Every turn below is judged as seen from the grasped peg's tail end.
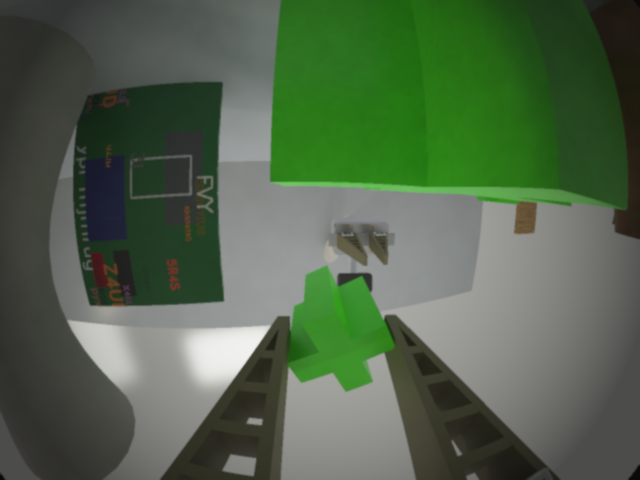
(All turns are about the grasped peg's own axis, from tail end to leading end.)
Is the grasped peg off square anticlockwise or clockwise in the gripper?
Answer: anticlockwise
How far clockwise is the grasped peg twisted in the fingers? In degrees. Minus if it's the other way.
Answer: -26
